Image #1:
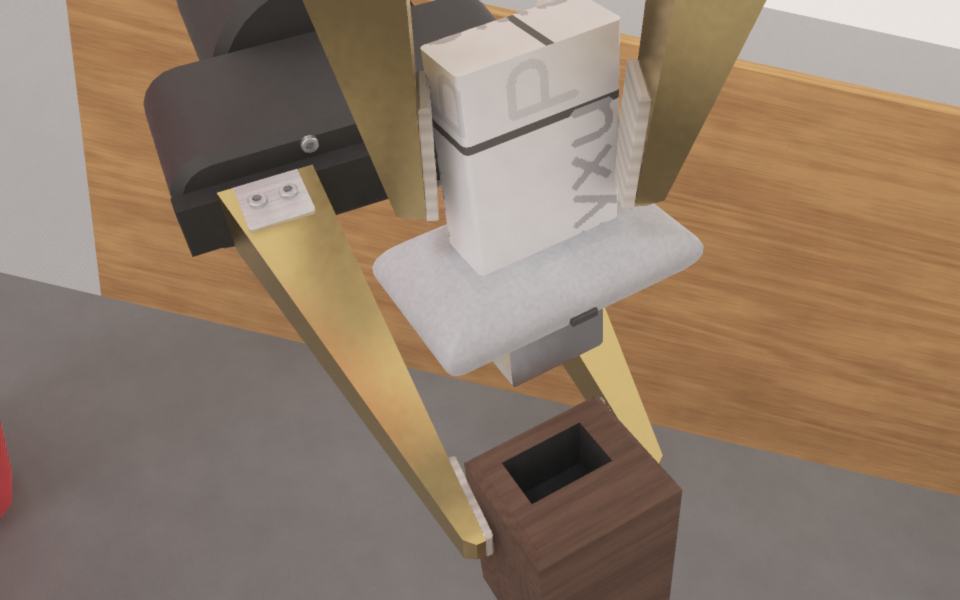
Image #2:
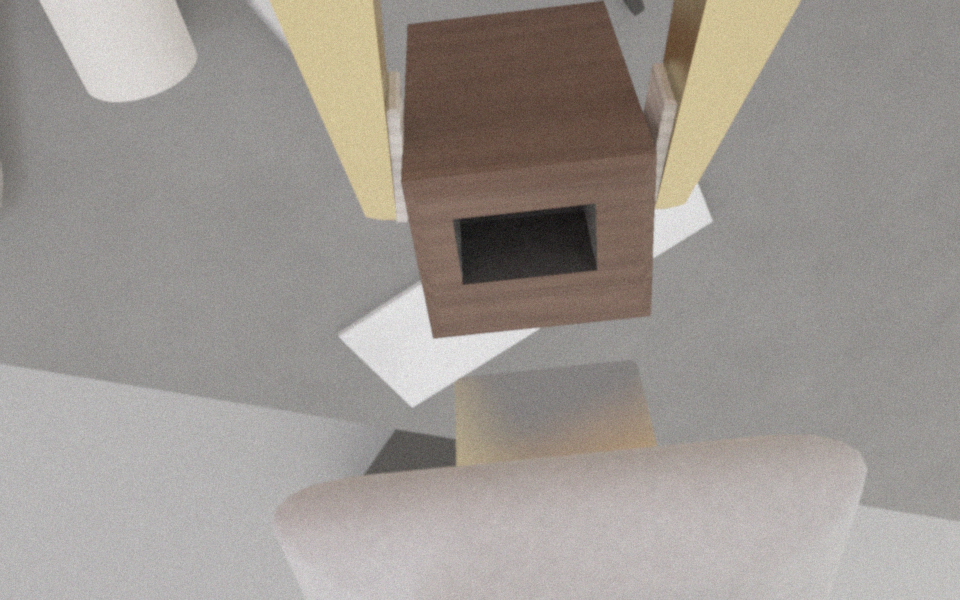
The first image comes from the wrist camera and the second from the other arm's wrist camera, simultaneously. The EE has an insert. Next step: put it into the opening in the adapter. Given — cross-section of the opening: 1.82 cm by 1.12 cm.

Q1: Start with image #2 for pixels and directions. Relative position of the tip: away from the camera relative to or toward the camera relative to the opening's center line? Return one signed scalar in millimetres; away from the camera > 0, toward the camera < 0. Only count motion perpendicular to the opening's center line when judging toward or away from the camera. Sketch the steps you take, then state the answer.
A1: Image #2: tip at (547,403), opening at (526,245)
Image #1: tip at (541,347), opening at (556,461)
Let g be the gap along the axis, d the offset away from image #2's camera, and s the offset to the right in image #2
s ≈ 0.0 mm
In image #2 it looks 16.3 mm out along the axis: 0.63 g + 0.77 d = 16.3
In image #1 it looks 19.4 mm out along the axis: 0.59 g - 0.68 d + 0.43 s = 19.4
Solving: g = 29.5 mm, d = -3.0 mm
=> -3.0
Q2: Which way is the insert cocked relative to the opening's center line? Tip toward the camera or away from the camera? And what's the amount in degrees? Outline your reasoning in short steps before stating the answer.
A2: Tip at (547,403)
20 mm back along its center line: (570,579)
If it were straight, that would be at (570,580)
The difference has a component of 0.9 px toward the camera
At about 5.98 px/mm, that's 0.9 / 5.98 = 0.2 mm
Its tail end leans asin(0.2 / 20) = 1° that way, so its tip points away from the camera
=> away, 1°
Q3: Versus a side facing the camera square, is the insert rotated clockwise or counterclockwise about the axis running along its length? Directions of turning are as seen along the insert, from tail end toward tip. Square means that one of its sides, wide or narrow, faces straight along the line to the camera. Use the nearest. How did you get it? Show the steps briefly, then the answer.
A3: Across its tip, its midline runs from (465,411) to (630,394)
Square to the camera, that would run from (465,413) to (630,392)
So it's rolled about 2° clockwise
=> clockwise
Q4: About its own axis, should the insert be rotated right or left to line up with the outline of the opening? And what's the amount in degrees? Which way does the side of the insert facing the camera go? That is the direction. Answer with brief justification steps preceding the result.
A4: Across its tip, its midline runs from (465,411) to (630,394)
Matched to the opening, that would run from (465,411) to (630,394)
So it's rolled about 0°
=> 0°
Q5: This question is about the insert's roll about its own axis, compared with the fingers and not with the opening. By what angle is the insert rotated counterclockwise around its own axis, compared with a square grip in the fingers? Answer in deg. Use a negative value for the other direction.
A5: 25
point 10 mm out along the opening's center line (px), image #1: (555,429)
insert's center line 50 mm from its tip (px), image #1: (524,87)
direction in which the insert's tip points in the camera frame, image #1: [0.09, 0.73, 0.68]
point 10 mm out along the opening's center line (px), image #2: (533,297)
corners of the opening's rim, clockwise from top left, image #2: (452,219), (596,203), (597,270), (462,285)
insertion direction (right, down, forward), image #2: [-0.04, -0.68, 0.74]
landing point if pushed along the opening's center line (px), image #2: (524,227)
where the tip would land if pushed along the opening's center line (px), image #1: (547,451)
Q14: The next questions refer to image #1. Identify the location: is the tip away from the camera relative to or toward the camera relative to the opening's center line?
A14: away
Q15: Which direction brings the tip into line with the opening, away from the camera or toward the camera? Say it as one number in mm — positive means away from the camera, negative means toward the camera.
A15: -2.5
